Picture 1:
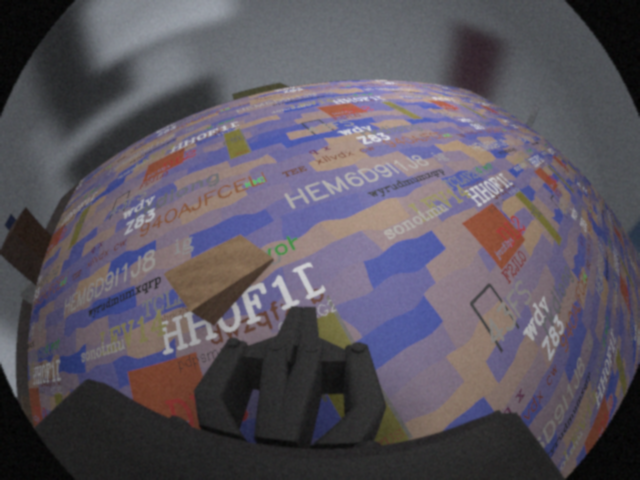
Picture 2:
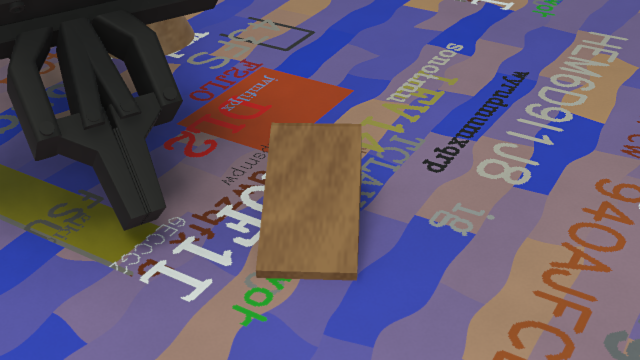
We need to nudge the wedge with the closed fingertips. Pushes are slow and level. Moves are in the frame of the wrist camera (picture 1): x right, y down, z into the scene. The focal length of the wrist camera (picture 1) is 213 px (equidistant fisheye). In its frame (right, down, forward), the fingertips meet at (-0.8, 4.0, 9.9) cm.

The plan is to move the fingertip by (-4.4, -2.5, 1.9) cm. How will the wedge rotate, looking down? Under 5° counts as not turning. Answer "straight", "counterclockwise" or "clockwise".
counterclockwise
